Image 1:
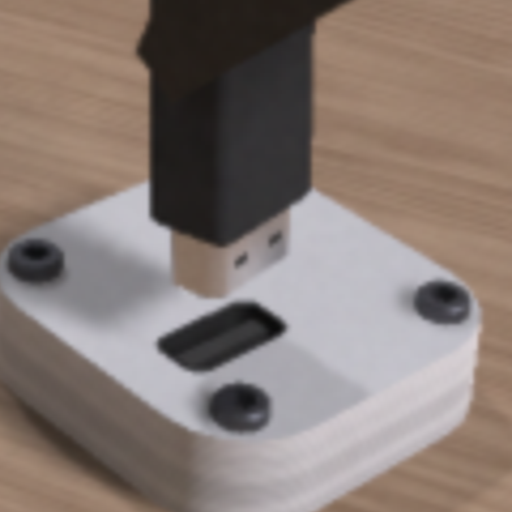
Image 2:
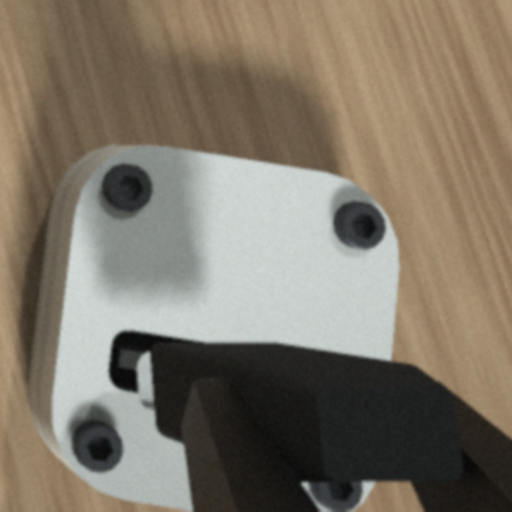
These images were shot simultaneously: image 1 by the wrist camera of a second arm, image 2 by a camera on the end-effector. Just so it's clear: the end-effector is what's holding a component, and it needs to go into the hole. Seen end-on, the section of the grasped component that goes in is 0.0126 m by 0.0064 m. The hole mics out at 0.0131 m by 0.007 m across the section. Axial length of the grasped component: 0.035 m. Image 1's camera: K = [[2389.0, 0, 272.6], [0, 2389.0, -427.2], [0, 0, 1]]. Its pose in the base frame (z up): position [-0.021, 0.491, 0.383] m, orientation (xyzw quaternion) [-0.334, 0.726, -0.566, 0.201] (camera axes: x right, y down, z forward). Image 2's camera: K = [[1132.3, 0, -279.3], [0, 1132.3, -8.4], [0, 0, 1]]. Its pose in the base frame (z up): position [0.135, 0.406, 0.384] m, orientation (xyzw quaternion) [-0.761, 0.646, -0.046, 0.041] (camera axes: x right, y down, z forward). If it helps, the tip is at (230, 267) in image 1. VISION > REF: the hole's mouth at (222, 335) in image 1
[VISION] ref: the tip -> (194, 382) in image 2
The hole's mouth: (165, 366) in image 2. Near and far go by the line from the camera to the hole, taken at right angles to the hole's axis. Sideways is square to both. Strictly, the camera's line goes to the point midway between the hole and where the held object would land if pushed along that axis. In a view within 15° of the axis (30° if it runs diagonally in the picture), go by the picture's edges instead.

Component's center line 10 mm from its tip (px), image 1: (231, 169)
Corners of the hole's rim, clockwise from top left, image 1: (146, 342), (246, 295), (296, 328), (196, 378)
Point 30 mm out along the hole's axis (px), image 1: (248, 52)
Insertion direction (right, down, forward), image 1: [-0.09, 0.96, 0.28]
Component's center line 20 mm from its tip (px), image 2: (290, 407)
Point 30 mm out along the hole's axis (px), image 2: (302, 435)
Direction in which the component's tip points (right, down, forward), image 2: [-0.03, 0.22, 0.98]
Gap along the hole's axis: 7.4 mm
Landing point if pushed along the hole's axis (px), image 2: (166, 367)
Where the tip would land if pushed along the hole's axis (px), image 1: (224, 335)
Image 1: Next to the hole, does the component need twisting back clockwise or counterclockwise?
clockwise
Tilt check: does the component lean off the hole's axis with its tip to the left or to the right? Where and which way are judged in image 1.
Right
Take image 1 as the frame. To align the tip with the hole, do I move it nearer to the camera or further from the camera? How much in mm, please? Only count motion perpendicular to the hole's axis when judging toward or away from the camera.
0.0 mm
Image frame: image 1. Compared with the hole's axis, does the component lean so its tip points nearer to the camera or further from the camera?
Nearer
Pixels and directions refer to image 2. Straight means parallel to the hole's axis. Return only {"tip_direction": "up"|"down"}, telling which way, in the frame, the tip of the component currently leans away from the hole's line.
{"tip_direction": "down"}
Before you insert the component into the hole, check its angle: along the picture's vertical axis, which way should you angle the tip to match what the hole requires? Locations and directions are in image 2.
Up
